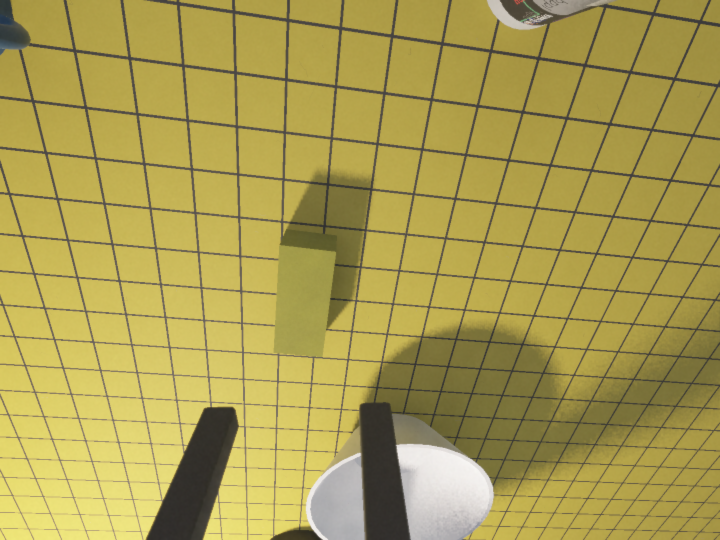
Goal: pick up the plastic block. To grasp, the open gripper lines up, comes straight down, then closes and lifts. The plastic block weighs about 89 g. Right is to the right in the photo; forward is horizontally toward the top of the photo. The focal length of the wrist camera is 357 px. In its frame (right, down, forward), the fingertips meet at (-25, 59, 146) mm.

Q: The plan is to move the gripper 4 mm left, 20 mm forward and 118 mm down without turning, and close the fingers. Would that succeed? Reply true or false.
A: true

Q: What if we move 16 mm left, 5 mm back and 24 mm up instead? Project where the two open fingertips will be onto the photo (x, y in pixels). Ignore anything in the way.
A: (177, 481) and (317, 476)

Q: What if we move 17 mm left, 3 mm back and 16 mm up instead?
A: (181, 456) and (315, 452)

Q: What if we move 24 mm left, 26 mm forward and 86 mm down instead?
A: (228, 267) and (312, 266)

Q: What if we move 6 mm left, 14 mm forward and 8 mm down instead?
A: (222, 374) and (342, 371)

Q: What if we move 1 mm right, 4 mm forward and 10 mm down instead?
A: (244, 389) and (360, 386)

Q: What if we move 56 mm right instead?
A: (376, 410) and (493, 407)

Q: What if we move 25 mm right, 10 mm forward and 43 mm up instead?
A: (282, 509) and (451, 502)
